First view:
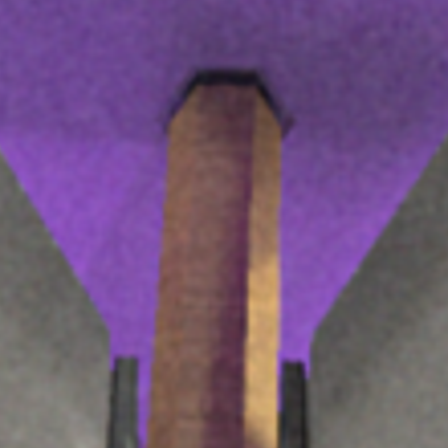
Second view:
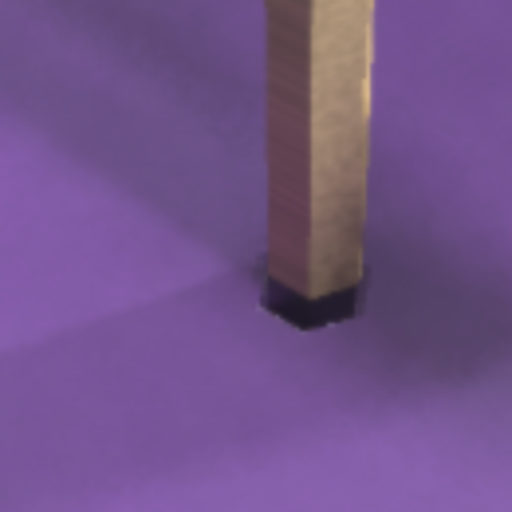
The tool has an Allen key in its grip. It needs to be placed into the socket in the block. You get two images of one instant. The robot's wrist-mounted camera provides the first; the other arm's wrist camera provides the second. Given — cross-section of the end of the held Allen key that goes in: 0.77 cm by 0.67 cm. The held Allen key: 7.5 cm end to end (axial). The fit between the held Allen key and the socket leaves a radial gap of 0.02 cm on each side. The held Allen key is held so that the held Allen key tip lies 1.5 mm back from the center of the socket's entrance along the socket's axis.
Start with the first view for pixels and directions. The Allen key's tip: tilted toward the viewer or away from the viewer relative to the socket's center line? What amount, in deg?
2.2° toward

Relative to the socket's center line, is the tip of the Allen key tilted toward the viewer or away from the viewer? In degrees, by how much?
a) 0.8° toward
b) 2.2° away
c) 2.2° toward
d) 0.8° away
c

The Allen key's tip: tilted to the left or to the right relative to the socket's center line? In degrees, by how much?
0.6° right

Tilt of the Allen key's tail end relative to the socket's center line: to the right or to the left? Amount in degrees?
0.6° left

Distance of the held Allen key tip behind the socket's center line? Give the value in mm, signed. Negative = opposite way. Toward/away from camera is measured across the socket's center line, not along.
-0.8

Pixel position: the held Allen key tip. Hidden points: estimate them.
[225, 122]

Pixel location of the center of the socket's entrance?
[226, 120]

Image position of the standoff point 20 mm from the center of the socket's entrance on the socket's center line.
[221, 297]

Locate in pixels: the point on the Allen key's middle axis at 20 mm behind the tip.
[217, 311]

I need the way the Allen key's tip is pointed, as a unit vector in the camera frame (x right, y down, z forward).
[0.03, -0.73, 0.69]

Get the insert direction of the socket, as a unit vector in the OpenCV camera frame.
[0.02, -0.70, 0.71]

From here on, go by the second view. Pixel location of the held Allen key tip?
[316, 265]

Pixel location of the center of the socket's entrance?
[309, 284]

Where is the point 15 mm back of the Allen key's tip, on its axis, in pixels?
[318, 117]

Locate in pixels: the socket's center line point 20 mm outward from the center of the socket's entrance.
[321, 81]

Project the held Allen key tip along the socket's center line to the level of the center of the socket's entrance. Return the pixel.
[315, 278]

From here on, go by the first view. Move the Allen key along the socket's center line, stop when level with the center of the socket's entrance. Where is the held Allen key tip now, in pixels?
[225, 111]
